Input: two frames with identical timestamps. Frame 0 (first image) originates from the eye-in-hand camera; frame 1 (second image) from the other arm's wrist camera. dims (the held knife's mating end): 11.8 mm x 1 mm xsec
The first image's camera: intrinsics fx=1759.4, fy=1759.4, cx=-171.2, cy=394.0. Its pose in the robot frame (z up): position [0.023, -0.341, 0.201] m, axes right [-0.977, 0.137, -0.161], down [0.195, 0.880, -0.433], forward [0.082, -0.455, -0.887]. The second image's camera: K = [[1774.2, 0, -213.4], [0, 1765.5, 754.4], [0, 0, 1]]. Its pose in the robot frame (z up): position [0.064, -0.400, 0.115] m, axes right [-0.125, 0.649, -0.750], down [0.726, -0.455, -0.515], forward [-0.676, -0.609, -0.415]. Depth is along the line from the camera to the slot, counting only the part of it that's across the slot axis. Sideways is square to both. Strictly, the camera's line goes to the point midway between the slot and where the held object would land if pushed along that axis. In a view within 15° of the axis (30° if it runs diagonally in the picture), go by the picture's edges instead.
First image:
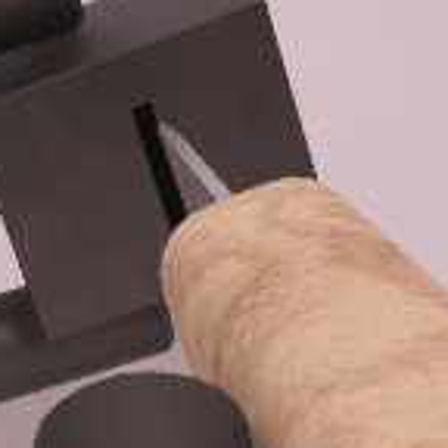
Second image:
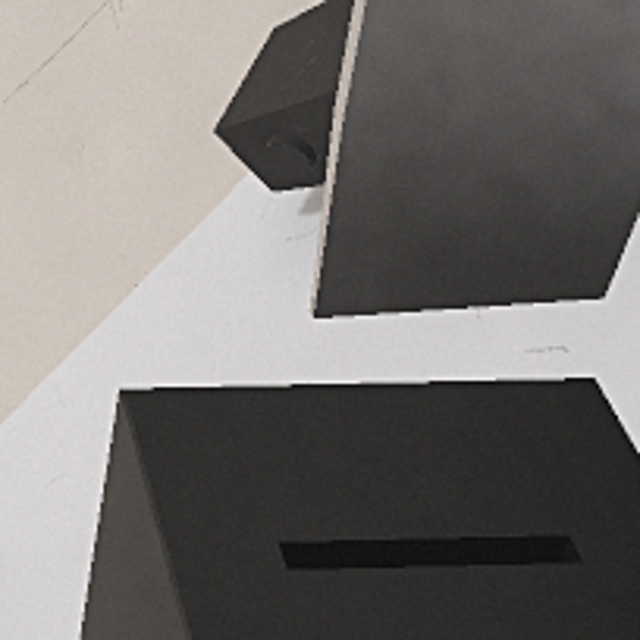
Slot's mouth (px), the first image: [162, 171]
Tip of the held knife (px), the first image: [181, 186]
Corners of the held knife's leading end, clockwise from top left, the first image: [156, 125], [162, 122], [206, 246], [200, 248]
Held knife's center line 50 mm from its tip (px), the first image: [343, 396]
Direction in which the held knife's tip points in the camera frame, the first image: [0.01, -0.34, 0.94]
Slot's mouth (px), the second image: [429, 552]
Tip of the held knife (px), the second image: [456, 305]
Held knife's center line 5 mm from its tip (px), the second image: [488, 183]
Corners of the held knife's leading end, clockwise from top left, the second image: [309, 311], [599, 291], [604, 298], [313, 319]
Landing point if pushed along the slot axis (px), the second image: [379, 552]
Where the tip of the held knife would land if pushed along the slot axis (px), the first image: [156, 149]

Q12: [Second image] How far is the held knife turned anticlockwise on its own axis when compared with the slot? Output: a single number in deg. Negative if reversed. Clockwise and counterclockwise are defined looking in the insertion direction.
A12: 1

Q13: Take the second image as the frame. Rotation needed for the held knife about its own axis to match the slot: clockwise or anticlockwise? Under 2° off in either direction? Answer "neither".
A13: neither

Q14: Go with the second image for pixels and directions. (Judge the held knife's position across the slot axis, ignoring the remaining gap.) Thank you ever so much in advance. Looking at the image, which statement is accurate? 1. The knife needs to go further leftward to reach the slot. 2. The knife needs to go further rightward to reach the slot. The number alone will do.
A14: 2

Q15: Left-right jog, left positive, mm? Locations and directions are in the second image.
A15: -2.0 mm
